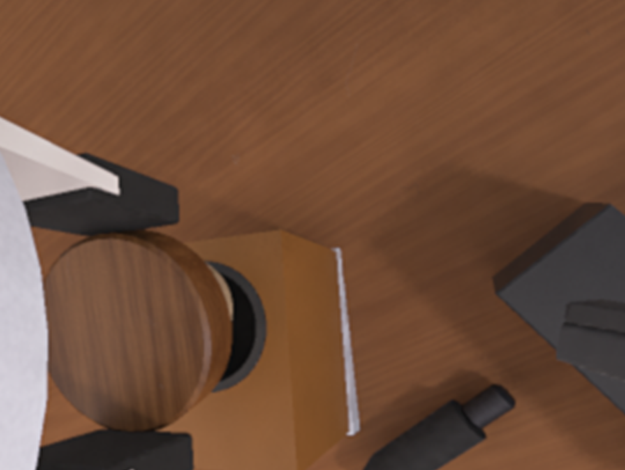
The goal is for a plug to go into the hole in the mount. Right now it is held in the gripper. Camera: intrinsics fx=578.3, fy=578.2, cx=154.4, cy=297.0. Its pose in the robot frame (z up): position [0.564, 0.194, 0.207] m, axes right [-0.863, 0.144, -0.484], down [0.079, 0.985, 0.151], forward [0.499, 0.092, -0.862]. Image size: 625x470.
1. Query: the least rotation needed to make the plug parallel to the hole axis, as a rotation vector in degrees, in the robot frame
[11, 0, 0]

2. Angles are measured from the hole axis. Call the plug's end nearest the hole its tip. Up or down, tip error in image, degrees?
Up 11°

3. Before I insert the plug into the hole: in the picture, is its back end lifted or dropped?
Dropped

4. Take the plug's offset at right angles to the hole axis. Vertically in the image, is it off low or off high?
High

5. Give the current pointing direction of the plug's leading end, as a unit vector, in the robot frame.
[0.01, -0.02, -1.00]

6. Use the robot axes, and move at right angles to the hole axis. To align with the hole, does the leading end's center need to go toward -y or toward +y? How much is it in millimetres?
5.7 mm +y
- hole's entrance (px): (202,326)
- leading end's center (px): (186,305)
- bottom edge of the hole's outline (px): (203,384)
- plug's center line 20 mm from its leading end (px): (149,321)
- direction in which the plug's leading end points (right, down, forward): [0.47, -0.17, 0.86]
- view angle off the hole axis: 25°
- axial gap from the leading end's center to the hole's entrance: 8.1 mm
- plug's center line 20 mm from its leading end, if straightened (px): (146,304)
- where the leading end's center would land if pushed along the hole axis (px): (199,305)
